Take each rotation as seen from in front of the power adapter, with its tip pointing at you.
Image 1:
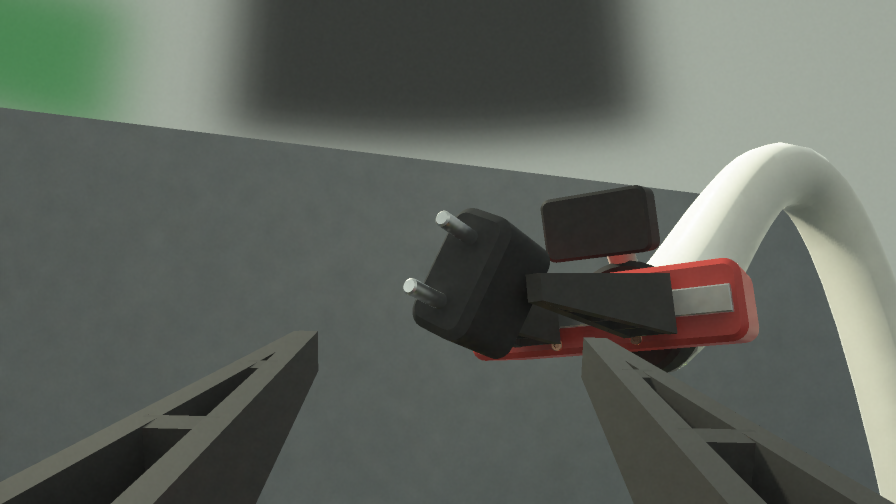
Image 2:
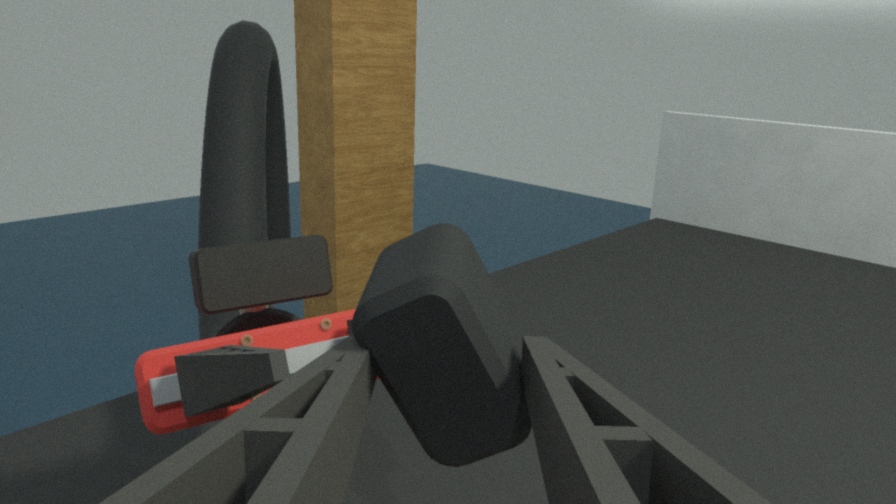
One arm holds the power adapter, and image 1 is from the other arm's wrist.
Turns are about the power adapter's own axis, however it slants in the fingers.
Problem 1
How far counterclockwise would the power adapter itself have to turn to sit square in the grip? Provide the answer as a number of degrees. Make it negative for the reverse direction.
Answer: 28.1
